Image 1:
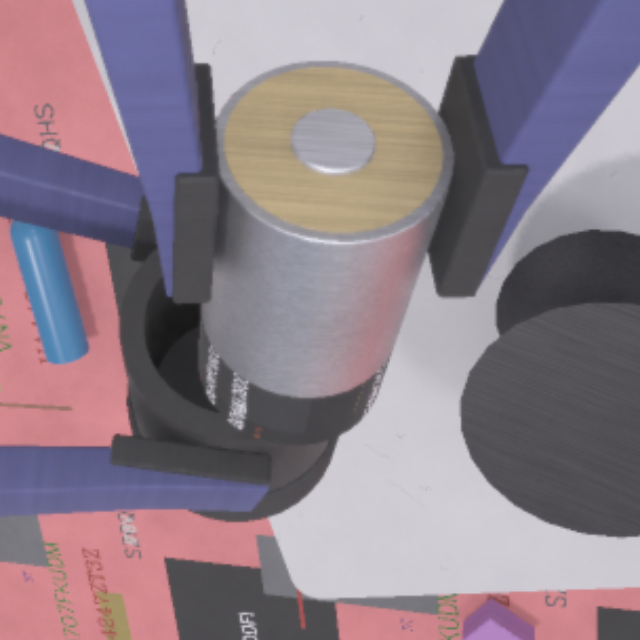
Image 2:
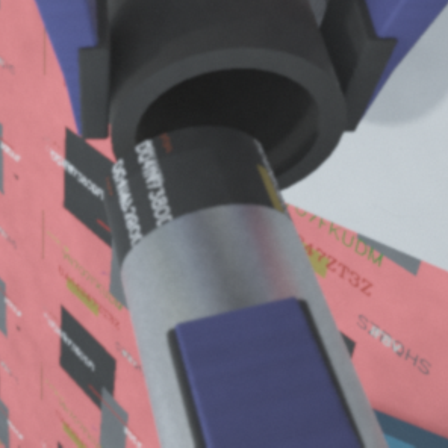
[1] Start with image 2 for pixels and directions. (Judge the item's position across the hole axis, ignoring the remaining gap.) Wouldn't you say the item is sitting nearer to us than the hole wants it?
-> No
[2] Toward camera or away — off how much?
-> 8 mm away from the camera.
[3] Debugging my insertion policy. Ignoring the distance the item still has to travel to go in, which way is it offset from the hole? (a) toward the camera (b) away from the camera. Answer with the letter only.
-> b
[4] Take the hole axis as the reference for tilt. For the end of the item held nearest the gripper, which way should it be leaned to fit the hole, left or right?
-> left
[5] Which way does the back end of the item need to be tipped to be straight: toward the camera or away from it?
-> The back end needs to be tipped toward the camera.
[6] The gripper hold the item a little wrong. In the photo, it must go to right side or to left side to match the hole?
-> Right side
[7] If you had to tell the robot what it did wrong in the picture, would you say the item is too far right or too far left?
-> I'd say it's too far left.
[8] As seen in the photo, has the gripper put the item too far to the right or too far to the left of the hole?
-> It has put it too far to the left.
